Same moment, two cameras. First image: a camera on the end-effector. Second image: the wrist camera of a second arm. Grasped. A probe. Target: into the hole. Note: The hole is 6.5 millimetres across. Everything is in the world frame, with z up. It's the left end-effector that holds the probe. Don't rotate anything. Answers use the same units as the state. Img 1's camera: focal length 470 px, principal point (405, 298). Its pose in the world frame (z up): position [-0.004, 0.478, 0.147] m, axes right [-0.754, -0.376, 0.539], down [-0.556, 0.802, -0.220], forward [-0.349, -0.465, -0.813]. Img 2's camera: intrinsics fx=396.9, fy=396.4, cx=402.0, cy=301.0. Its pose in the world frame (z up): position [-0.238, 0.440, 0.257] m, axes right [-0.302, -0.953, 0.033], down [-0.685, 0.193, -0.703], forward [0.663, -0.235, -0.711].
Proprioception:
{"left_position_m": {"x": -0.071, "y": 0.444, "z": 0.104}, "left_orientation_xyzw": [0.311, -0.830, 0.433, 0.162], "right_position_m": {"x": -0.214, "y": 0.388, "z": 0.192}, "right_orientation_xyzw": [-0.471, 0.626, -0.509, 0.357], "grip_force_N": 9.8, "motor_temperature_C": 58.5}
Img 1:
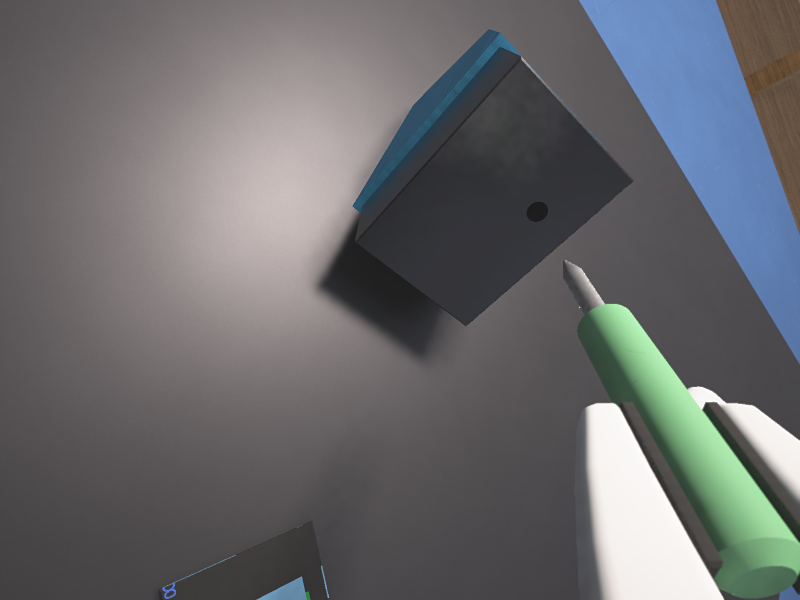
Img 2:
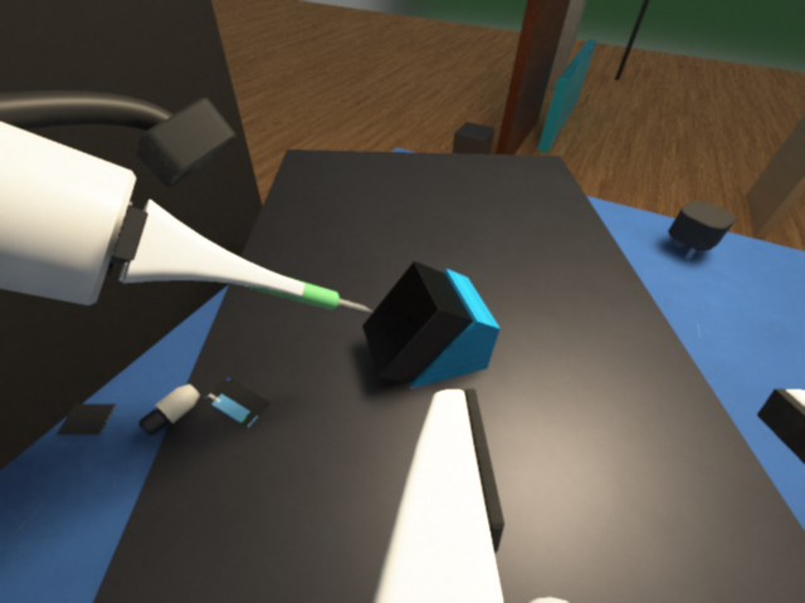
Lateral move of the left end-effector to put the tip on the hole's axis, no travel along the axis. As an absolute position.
{"x": -0.070, "y": 0.443, "z": 0.105}
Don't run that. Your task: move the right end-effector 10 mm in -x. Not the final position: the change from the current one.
{"x": -0.010, "y": 0.000, "z": 0.000}
